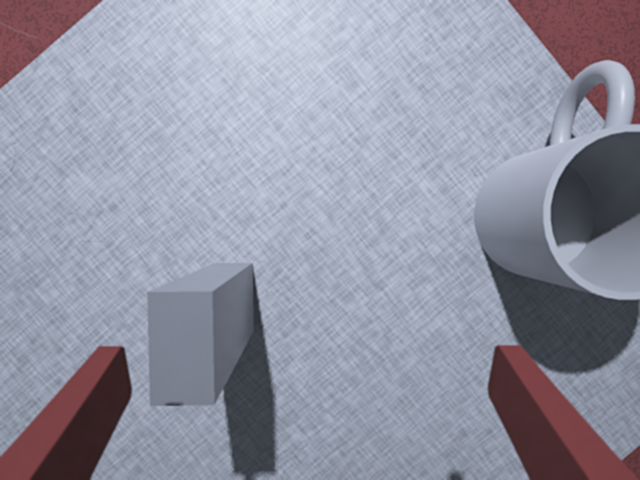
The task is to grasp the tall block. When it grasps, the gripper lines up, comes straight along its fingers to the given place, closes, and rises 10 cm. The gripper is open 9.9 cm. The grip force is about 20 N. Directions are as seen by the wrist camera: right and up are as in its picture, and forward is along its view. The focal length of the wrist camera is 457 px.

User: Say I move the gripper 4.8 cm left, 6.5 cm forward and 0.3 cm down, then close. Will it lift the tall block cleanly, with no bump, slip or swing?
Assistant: Yes.

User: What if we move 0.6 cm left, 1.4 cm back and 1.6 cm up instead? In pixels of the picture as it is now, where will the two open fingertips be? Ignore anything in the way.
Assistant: [79, 320] and [487, 320]
